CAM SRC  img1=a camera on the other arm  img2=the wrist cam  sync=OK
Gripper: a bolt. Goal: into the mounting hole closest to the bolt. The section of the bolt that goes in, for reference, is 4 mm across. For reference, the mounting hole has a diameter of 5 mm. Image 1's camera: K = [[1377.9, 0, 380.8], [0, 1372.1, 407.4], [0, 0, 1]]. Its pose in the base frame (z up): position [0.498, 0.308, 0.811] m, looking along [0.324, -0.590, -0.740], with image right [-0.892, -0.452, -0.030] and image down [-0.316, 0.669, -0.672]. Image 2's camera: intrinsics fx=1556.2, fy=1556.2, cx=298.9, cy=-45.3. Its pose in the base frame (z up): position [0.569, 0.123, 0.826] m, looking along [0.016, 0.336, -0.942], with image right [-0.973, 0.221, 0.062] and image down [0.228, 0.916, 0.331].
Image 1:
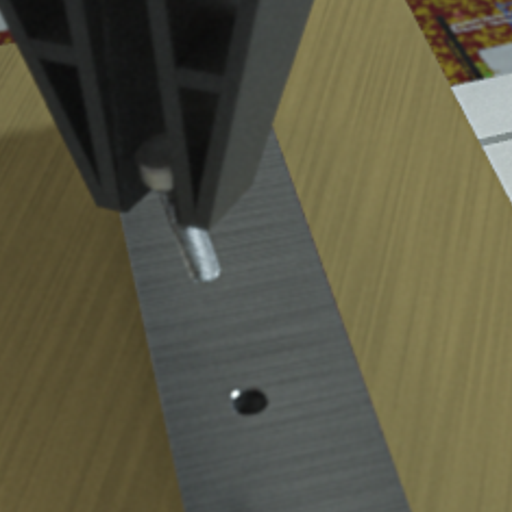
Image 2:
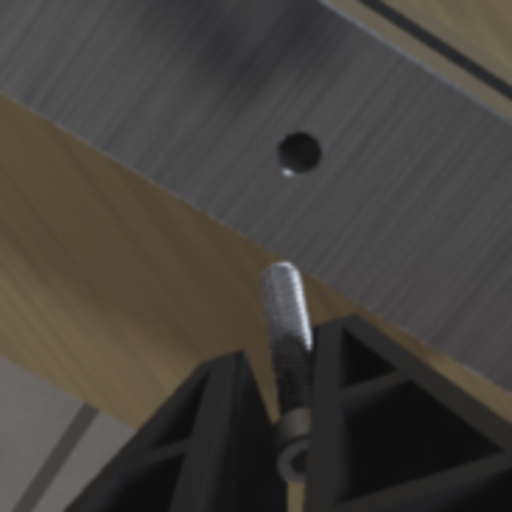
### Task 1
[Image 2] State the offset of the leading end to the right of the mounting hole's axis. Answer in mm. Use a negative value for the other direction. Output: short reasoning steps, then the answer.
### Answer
Leading end at (279, 277), mounting hole at (299, 154)
Gap along the axis ≈ 23.6 mm
Pushed straight in, it lands at (269, 166)
Its miss has a component of 31.5 px to the left
Scale that way ≈ 8.96 px/mm
Offset = 31.5 / 8.96 = 3.5 mm
So: -3.5
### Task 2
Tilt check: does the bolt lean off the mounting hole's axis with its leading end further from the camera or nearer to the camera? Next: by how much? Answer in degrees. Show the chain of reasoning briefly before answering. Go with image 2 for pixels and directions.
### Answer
If it were straight, the bolt would be seen about 31° from end-on
It's seen about 43° from end-on
Its tail end leans 43 - 31 = 12° further from the camera, so its leading end points nearer to the camera
So: nearer, 12°
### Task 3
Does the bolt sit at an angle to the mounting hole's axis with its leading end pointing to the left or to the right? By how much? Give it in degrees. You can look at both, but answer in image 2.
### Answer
left, 2°
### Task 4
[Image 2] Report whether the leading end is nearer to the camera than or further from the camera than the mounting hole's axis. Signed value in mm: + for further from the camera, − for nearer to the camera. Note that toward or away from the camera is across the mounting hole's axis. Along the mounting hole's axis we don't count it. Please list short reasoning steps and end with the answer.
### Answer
Image 2: leading end at (279, 277), mounting hole at (299, 154)
Image 1: leading end at (204, 271), mounting hole at (249, 400)
Let g be the gap along the axis, d the offset away from image 2's camera, and s the offset to the right in image 2
s ≈ -3.5 mm
In image 2 it looks 11.5 mm out along the axis: 0.45 g + 0.89 d + 0.02 s = 11.5
In image 1 it looks 17.4 mm out along the axis: 0.68 g - 0.53 d - 0.5 s = 17.4
Solving: g = 23.8 mm, d = 1.0 mm
So: 1.0
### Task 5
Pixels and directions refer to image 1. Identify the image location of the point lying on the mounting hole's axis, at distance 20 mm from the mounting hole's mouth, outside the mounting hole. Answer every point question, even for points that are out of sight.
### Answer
(234, 297)
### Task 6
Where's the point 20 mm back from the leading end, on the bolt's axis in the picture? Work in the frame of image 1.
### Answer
(166, 168)
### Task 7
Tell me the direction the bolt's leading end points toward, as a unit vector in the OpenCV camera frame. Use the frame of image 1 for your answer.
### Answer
[0.11, 0.52, 0.85]
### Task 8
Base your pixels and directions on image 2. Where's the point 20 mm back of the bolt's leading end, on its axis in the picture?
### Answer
(305, 435)
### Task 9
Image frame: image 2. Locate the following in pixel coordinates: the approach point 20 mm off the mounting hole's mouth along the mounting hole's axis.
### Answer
(312, 245)
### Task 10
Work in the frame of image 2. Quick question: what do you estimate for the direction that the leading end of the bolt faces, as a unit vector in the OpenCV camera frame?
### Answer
[-0.12, -0.51, 0.85]
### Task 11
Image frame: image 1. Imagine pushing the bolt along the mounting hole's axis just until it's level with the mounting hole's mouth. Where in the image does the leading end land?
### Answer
(225, 395)
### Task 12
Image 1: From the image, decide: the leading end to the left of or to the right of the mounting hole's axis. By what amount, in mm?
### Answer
left, 3.2 mm
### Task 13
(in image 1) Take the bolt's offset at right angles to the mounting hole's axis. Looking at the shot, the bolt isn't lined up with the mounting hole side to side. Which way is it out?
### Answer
Left
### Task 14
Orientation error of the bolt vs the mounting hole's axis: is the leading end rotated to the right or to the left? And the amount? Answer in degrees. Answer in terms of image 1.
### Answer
right, 6°
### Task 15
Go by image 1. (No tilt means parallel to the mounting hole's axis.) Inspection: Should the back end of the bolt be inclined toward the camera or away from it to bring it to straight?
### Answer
The back end should be inclined 10° away from the camera.
